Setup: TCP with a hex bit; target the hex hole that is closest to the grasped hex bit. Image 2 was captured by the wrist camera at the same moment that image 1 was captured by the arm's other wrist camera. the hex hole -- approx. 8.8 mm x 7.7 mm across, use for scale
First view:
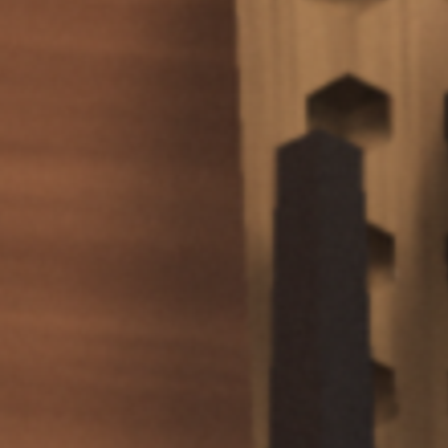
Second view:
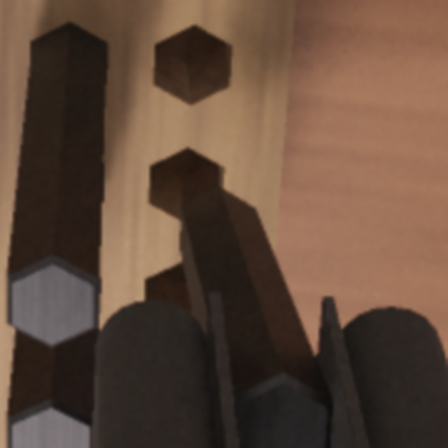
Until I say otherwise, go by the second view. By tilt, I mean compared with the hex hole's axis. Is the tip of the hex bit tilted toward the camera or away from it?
away
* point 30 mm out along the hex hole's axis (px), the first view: (366, 296)
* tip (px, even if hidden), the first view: (319, 163)
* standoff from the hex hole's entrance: 8.6 mm
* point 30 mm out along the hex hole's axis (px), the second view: (194, 343)
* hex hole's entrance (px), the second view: (186, 185)
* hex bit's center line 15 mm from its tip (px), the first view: (320, 294)
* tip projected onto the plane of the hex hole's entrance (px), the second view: (213, 185)

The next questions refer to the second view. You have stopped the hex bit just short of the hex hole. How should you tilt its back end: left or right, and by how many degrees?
Left, 3°

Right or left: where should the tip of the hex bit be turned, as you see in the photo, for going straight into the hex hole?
right
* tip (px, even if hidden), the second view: (217, 226)
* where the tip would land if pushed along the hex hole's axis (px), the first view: (317, 119)
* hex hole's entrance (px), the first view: (349, 118)

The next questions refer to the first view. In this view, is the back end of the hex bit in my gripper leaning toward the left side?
Yes

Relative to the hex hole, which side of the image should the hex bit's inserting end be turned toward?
Left
